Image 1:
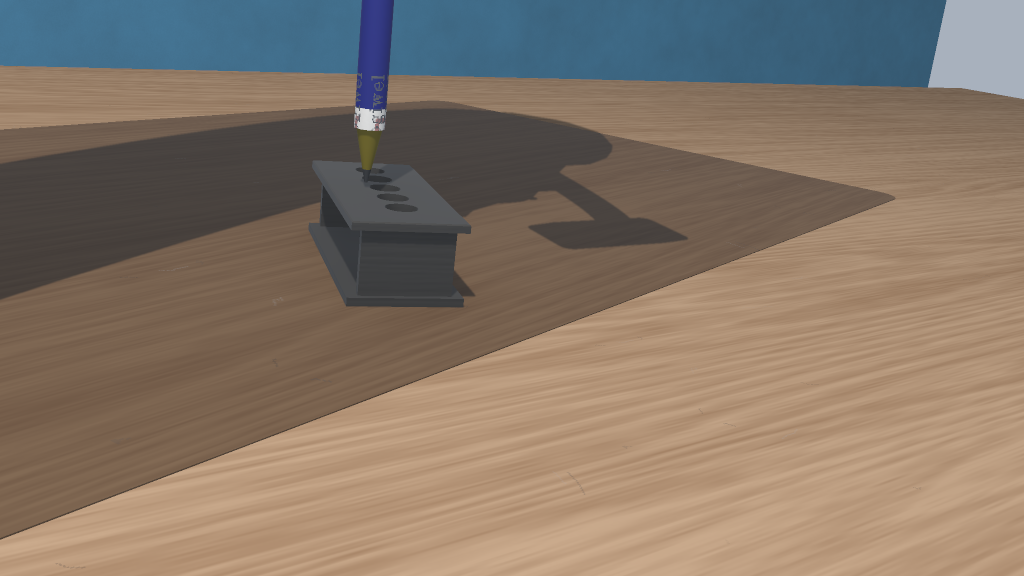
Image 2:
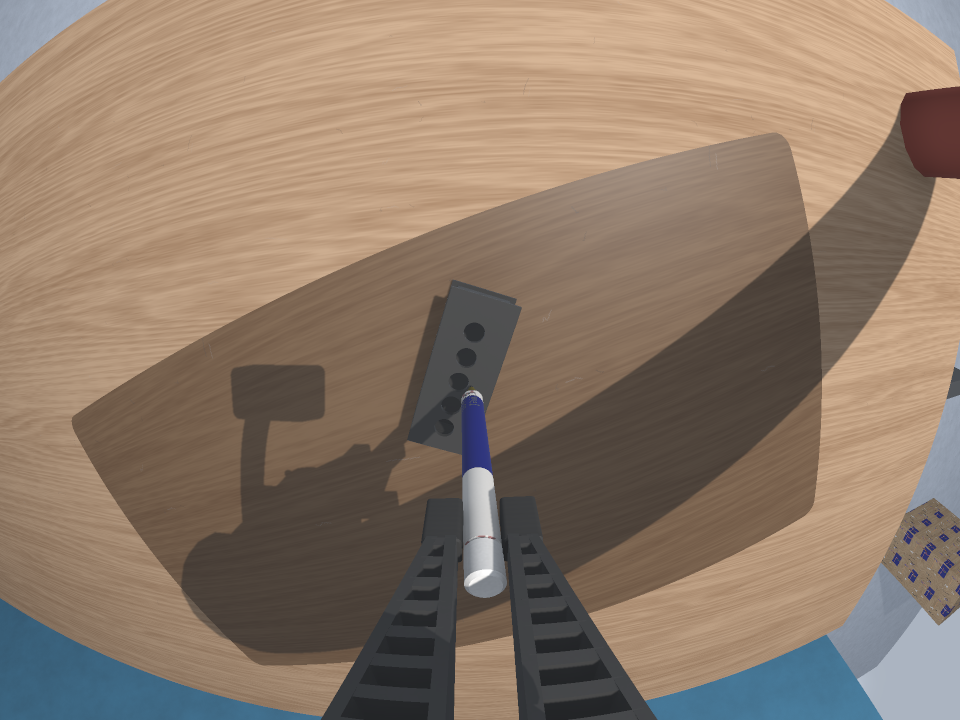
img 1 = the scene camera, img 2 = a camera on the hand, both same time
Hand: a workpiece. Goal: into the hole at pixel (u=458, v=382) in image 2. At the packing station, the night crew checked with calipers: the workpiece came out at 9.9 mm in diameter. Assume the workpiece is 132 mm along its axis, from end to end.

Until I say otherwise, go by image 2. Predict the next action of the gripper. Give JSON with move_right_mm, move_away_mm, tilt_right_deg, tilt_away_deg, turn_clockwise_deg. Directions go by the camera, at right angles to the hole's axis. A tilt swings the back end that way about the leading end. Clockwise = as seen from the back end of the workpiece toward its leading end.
{"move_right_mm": -6.4, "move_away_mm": -1.3, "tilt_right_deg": -1, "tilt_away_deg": 1, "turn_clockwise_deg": 0}
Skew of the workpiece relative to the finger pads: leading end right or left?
Left
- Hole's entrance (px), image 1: (384, 187)
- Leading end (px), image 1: (365, 182)
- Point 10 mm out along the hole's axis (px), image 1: (387, 157)
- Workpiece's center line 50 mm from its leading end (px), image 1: (376, 26)
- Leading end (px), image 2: (471, 386)
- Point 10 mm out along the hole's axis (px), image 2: (458, 389)
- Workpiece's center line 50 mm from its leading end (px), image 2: (474, 430)
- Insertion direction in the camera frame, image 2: [-0.03, -0.31, 0.95]
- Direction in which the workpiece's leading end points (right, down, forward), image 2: [-0.04, -0.29, 0.96]
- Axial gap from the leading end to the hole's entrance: 1.7 mm
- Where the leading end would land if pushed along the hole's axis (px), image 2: (471, 385)
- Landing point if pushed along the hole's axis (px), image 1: (365, 187)
